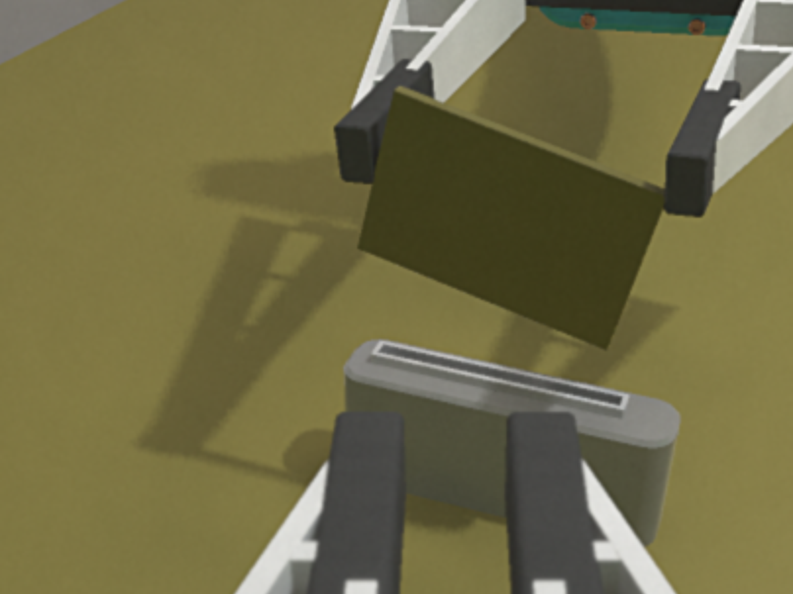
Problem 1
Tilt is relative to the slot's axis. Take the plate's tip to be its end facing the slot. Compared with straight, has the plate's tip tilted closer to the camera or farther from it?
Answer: Closer to the camera.

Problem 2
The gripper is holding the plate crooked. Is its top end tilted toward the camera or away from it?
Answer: away

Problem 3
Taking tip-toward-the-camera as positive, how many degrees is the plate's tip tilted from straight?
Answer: 2 degrees

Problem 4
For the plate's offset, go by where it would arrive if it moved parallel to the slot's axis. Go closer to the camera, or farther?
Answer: Farther.

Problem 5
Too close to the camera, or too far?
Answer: Too close.

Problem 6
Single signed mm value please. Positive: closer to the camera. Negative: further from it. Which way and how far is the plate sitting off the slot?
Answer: 9

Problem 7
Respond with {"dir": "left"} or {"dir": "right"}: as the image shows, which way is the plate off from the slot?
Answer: {"dir": "left"}

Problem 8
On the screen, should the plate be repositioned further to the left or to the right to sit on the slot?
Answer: It should be repositioned further to the right.

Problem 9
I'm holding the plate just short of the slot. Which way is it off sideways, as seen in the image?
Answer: Left.

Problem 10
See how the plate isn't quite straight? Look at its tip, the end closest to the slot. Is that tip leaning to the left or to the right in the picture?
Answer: Left
